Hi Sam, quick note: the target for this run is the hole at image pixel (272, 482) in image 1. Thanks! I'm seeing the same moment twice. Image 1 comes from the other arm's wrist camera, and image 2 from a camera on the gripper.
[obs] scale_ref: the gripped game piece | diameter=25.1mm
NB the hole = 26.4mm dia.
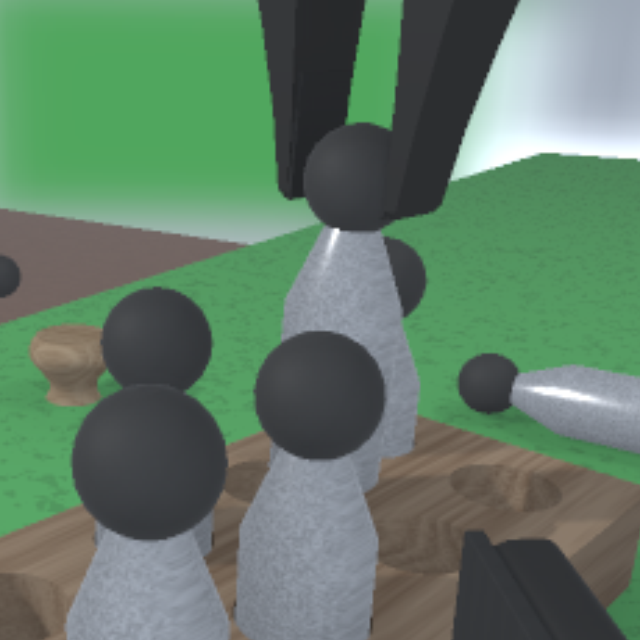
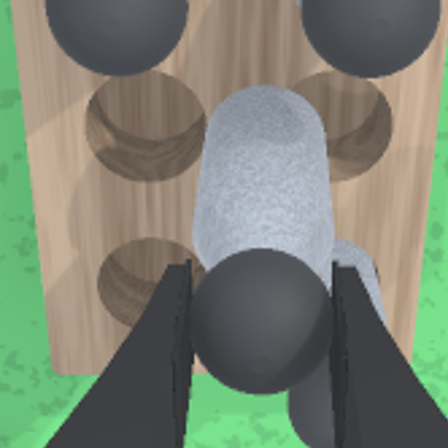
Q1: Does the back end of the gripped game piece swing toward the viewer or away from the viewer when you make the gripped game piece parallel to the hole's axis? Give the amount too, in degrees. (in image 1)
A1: away, 2°
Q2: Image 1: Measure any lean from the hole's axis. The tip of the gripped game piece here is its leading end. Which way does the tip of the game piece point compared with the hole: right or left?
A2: Left
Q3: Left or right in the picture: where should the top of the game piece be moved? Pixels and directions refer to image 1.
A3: Left
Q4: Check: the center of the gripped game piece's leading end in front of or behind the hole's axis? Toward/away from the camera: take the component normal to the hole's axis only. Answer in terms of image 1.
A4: in front
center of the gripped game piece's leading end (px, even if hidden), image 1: [322, 472]
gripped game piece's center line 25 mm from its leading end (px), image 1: [335, 372]
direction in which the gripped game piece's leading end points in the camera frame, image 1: [-0.05, 0.93, 0.38]
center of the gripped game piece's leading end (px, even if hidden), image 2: [265, 140]
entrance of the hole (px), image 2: [332, 128]
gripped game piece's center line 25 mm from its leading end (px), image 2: [264, 195]
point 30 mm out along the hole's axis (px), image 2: [346, 191]
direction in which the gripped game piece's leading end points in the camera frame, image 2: [0.00, -0.52, 0.86]
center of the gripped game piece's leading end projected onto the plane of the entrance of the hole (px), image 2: [263, 125]
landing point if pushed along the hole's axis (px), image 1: [320, 503]
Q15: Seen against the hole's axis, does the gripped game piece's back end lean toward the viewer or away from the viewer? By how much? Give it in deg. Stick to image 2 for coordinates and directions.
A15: 0°
